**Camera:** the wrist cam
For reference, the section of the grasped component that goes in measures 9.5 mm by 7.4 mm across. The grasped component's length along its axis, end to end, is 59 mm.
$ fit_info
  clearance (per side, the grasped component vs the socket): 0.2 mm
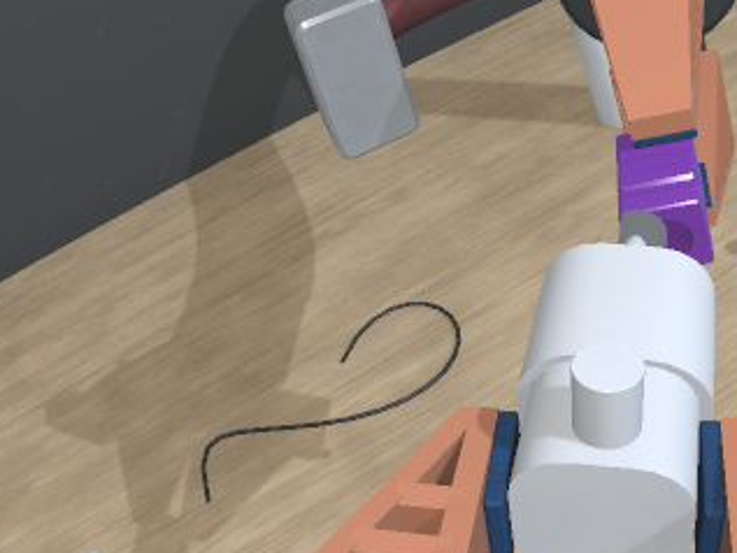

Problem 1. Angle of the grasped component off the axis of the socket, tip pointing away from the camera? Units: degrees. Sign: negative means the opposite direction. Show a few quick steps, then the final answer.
Tip at (638, 232)
50 mm back along its center line: (608, 472)
If it were straight, that would be at (655, 485)
The difference has a component of 14.2 px nearer to the camera
At about 4.71 px/mm, that's 14.2 / 4.71 = 3.0 mm
Its rear end leans asin(3.0 / 50) = 3° that way, so its tip points further from the camera
Answer: +3

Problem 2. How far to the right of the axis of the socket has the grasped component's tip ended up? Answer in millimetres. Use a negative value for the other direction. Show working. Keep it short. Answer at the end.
Tip at (638, 232), socket at (667, 240)
Gap along the axis ≈ 16.3 mm
Pushed straight in, it lands at (635, 174)
Its miss has a component of 27.1 px to the left
Scale that way ≈ 5.49 px/mm
Offset = 27.1 / 5.49 = 4.9 mm
Answer: -4.9

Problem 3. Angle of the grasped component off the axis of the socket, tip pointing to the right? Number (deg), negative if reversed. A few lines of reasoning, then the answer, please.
Tip at (638, 232)
50 mm back along its center line: (608, 472)
If it were straight, that would be at (655, 485)
The difference has a component of 44.8 px to the left
At about 8.24 px/mm, that's 44.8 / 8.24 = 5.4 mm
Its rear end leans asin(5.4 / 50) = 6° that way, so its tip points to the right
Answer: +6

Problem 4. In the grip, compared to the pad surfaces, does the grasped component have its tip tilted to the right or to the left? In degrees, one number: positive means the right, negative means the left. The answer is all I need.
+3

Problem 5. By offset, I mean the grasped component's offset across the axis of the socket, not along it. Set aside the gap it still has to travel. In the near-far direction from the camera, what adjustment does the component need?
Move it farther from the camera.

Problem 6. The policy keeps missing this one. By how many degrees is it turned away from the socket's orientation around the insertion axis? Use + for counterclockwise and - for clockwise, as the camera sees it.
-14°

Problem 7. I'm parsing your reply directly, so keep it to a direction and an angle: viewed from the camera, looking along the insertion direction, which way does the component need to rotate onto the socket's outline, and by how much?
counterclockwise 14°

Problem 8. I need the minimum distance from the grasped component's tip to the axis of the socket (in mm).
16.4 mm
